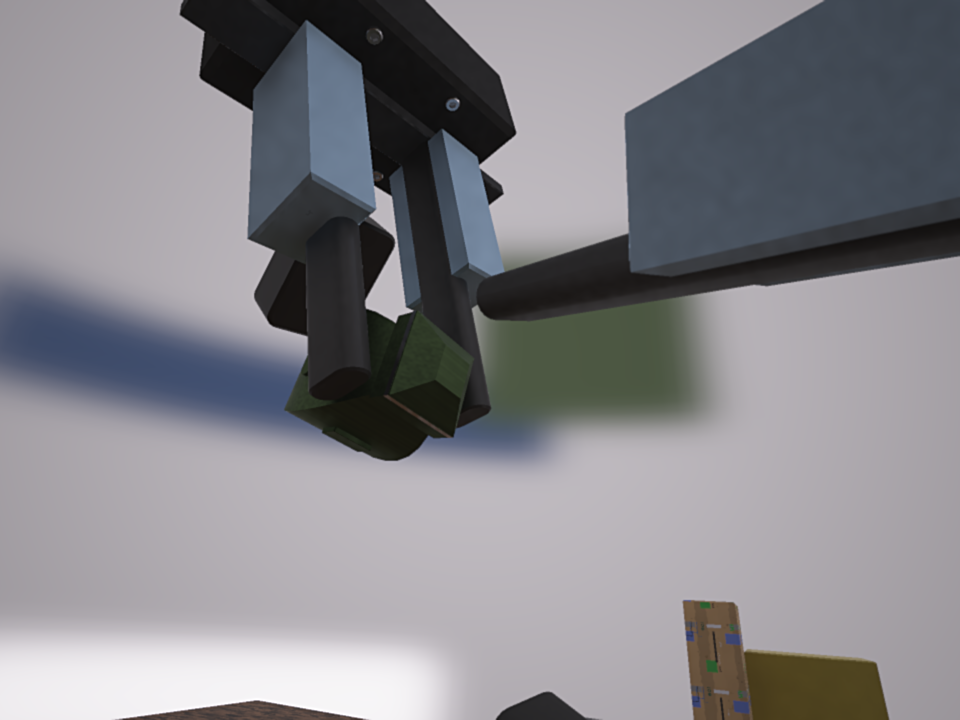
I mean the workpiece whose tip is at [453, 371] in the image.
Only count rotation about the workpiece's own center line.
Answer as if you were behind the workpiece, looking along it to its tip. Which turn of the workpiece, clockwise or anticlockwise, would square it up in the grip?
clockwise

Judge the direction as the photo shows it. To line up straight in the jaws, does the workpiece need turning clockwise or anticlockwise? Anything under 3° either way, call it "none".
anticlockwise

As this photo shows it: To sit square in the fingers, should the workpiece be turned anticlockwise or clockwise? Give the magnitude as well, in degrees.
anticlockwise, 15°

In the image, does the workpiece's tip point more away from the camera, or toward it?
toward
